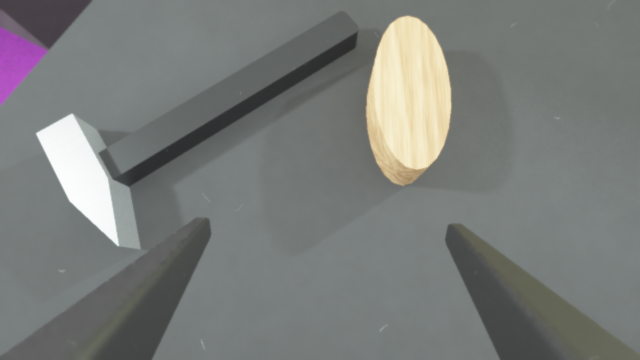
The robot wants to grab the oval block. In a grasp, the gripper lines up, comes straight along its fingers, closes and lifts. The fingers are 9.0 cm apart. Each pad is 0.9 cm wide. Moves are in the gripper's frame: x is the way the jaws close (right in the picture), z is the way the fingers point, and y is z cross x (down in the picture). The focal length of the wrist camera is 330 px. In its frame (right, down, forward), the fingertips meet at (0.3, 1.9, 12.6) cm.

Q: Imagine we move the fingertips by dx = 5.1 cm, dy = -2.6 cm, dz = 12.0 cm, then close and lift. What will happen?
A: It's held firmly, and lifts cleanly.
